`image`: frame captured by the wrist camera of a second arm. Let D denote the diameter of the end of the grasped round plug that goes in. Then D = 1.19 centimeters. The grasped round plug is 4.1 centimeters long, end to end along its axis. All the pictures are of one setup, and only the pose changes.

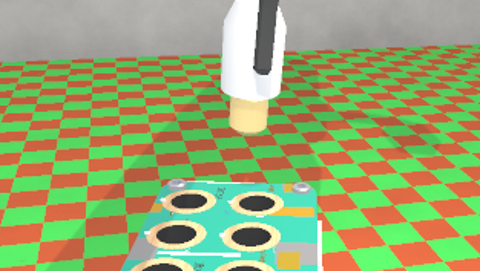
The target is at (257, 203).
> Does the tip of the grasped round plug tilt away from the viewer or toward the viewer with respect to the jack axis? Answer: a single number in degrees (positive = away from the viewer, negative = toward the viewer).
5.7
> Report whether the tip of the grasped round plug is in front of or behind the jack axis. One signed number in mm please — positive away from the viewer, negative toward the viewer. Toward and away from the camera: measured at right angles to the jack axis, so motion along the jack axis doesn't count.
-6
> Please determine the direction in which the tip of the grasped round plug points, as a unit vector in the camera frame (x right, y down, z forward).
[-0.11, 0.86, 0.50]

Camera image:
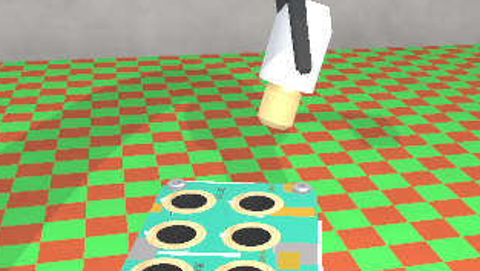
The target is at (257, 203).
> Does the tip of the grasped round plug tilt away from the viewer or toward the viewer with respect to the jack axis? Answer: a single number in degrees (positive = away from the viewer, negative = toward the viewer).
-10.4
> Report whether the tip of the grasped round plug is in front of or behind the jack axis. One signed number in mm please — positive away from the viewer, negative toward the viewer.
0
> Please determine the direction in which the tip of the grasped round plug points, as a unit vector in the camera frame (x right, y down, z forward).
[-0.30, 0.93, 0.22]

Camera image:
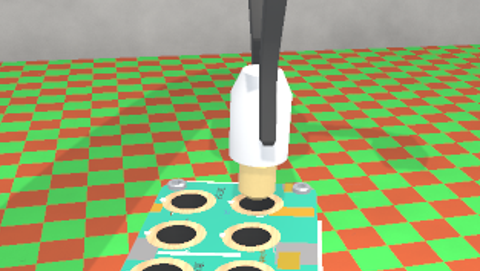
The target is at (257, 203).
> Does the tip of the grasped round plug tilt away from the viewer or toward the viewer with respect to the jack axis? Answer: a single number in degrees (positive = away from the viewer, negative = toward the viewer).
2.5
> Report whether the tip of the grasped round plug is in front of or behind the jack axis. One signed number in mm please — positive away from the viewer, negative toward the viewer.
-13
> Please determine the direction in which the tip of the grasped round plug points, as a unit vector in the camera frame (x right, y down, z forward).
[-0.08, 0.89, 0.46]

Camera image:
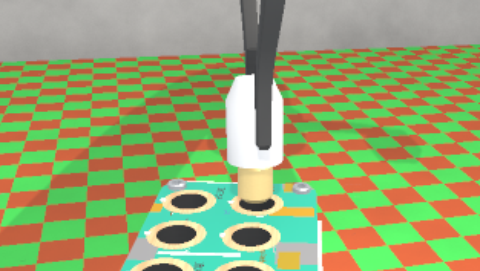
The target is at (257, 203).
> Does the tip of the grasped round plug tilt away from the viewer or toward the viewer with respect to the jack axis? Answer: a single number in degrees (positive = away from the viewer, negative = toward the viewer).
-4.4
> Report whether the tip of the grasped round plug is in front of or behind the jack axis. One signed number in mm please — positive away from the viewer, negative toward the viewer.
-4
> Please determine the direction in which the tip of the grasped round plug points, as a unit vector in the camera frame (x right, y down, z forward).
[-0.01, 0.94, 0.35]

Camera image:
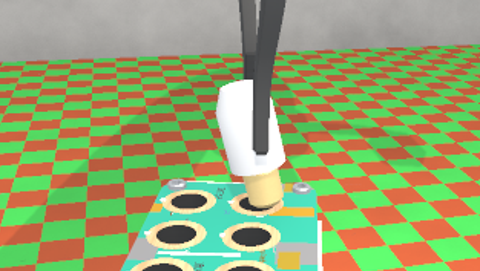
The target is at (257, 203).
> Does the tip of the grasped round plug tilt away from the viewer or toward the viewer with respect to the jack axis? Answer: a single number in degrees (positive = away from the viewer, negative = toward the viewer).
-3.6
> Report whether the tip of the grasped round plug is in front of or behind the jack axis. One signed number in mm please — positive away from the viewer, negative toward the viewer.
-7
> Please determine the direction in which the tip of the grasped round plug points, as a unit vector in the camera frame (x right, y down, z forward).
[0.20, 0.91, 0.37]

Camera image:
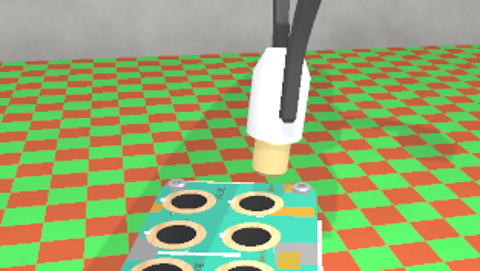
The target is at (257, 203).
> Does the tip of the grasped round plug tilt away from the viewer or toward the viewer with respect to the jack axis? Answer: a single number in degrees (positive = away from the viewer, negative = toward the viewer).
-1.4
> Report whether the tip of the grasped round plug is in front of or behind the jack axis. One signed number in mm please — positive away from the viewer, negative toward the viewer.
-1
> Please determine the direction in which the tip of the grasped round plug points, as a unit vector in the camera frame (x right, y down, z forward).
[-0.14, 0.91, 0.39]
